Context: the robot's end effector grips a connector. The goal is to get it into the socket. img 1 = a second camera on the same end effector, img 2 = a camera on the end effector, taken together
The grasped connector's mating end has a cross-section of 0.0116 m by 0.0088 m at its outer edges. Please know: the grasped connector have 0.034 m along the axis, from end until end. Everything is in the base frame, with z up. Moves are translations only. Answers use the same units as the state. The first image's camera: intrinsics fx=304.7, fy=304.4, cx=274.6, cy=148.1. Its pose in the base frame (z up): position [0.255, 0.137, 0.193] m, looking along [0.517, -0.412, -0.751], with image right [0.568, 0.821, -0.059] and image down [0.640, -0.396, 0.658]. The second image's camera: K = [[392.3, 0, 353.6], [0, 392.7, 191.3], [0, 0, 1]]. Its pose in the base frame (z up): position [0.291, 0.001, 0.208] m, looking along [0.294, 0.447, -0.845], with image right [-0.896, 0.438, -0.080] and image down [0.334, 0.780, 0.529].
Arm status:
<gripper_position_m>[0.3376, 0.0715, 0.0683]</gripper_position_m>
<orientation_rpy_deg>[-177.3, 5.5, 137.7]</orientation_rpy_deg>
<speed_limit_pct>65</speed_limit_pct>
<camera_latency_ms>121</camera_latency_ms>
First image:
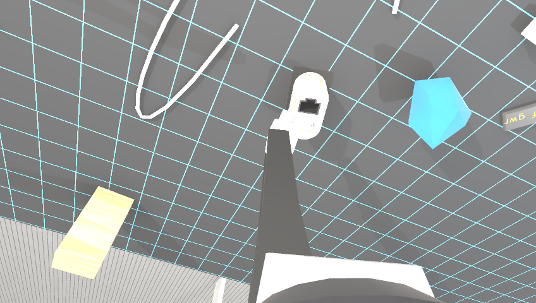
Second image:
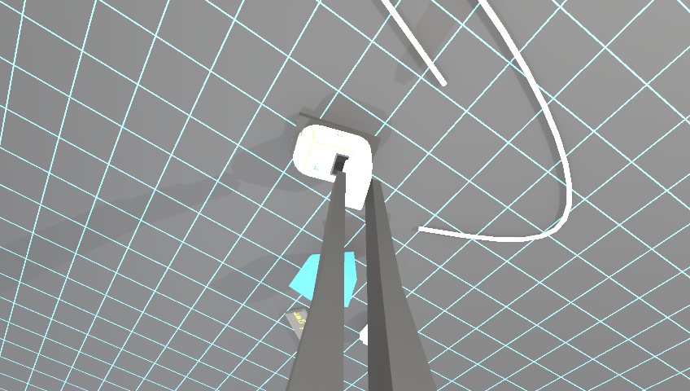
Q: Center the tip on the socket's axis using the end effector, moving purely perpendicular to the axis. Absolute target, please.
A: [0.3483, 0.0784, 0.0686]
